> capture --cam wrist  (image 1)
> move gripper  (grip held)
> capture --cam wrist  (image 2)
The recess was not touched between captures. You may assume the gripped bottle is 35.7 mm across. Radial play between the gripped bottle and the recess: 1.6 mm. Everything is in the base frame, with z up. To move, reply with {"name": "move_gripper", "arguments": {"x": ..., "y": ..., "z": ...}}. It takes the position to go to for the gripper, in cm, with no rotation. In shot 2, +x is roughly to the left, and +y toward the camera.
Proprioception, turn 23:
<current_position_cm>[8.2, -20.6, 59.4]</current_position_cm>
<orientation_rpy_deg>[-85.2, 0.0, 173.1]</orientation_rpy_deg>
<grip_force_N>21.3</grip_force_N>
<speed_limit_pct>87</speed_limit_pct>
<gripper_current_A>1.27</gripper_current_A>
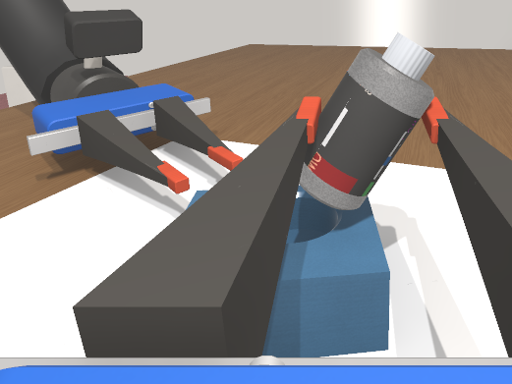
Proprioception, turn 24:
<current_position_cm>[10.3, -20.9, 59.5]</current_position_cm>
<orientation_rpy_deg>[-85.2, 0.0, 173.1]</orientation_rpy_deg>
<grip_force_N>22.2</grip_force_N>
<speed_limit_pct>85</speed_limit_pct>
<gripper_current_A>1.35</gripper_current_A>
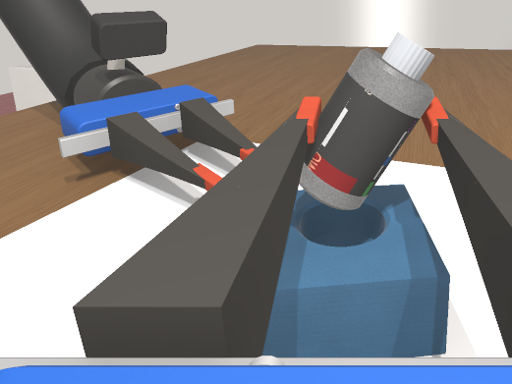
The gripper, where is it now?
[10.3, -20.9, 59.5]
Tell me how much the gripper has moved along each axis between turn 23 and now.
[2.1, -0.3, 0.1]
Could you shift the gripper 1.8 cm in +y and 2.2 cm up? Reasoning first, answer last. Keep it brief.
Now at [10.3, -20.9, 59.5]
Move by [0.0, 1.8, 2.2]
x: 10.3 + 0.0 = 10.3
y: -20.9 + 1.8 = -19.1
z: 59.5 + 2.2 = 61.7
Answer: {"name": "move_gripper", "arguments": {"x": 10.3, "y": -19.1, "z": 61.7}}
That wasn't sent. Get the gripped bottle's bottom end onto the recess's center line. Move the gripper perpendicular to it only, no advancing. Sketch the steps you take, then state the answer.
Now at [10.3, -20.9, 59.5]
Move by [-0.8, -0.2, 0.0]
x: 10.3 - 0.8 = 9.5
y: -20.9 - 0.2 = -21.1
z: 59.5 + 0.0 = 59.5
Answer: {"name": "move_gripper", "arguments": {"x": 9.5, "y": -21.1, "z": 59.5}}
